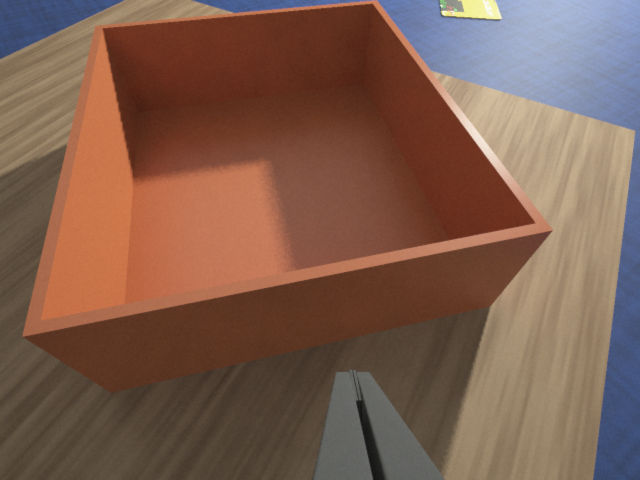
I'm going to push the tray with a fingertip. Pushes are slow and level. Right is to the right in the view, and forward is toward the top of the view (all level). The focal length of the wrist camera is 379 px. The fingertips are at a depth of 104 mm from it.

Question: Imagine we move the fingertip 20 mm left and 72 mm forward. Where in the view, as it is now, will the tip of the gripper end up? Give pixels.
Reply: (292, 193)

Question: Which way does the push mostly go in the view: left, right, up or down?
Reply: up

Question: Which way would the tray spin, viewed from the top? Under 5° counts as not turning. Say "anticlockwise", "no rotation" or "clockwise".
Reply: no rotation

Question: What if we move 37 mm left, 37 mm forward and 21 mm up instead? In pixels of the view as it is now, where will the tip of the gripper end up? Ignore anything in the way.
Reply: (222, 231)

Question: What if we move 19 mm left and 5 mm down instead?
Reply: (285, 389)
